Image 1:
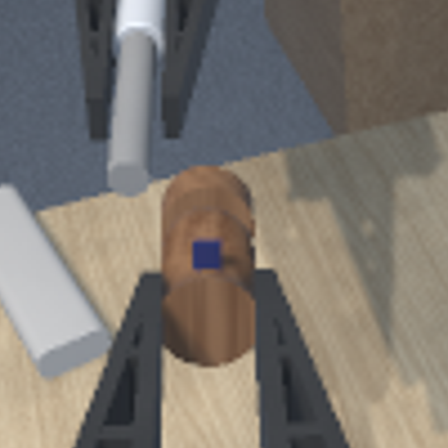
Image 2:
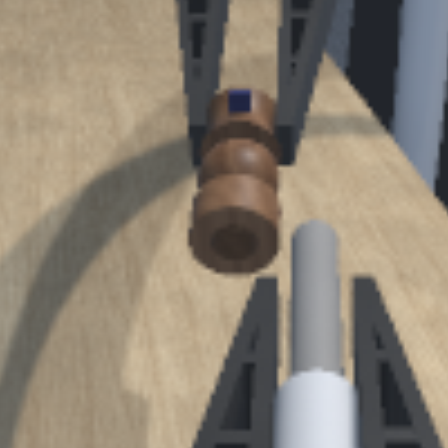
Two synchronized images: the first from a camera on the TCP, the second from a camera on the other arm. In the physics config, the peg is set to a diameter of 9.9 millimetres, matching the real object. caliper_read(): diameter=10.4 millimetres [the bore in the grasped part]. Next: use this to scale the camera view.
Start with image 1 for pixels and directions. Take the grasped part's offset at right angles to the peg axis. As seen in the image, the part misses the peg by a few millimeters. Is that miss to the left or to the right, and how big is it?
To the right, 17.9 mm

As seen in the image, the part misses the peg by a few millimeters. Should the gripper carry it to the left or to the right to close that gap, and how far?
To the left, 17.9 mm

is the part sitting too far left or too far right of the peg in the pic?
too far right

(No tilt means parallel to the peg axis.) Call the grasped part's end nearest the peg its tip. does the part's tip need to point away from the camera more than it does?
no

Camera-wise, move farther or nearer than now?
Nearer

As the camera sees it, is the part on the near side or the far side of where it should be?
the far side

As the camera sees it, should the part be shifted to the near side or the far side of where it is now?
the near side
